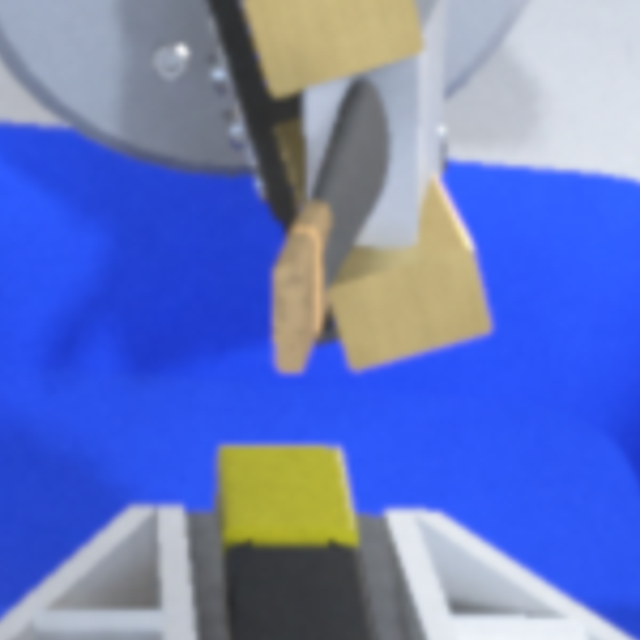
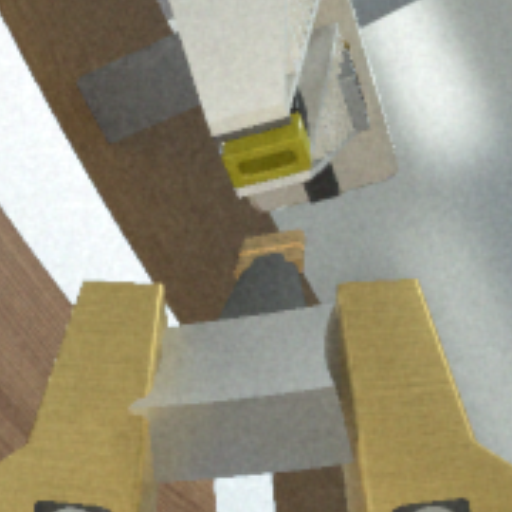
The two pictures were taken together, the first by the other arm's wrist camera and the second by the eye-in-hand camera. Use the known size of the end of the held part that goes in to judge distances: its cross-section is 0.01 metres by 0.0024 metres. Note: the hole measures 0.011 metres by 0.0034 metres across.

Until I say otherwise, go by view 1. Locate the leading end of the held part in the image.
(287, 320)
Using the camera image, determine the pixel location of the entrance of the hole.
(272, 540)
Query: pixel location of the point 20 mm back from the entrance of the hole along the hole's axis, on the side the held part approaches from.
(253, 384)
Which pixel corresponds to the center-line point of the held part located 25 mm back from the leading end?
(345, 186)
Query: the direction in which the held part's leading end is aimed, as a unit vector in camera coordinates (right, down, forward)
[-0.29, 0.48, -0.83]
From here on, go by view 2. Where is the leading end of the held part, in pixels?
(273, 239)
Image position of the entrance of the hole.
(267, 164)
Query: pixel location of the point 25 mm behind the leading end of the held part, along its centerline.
(261, 317)
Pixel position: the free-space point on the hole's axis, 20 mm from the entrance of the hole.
(267, 231)
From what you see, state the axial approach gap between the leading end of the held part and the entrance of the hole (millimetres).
26.4
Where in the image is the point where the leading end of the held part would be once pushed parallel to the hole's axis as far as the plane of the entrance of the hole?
(272, 149)
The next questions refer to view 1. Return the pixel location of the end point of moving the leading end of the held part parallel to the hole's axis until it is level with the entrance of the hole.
(319, 517)
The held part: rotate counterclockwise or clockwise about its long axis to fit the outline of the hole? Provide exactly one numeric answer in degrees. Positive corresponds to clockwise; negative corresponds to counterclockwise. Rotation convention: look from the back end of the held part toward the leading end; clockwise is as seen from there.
-5
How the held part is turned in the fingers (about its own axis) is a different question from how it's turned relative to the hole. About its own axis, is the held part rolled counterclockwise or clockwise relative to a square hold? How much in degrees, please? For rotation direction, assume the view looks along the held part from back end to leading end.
13 degrees counterclockwise
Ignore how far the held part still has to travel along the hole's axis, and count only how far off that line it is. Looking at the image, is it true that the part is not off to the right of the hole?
No
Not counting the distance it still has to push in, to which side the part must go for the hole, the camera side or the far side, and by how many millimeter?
To the far side, 1.4 mm.
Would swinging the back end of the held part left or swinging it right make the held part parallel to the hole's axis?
left
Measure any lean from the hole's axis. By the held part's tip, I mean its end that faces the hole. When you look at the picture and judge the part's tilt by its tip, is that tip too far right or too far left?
The tip is too far left.
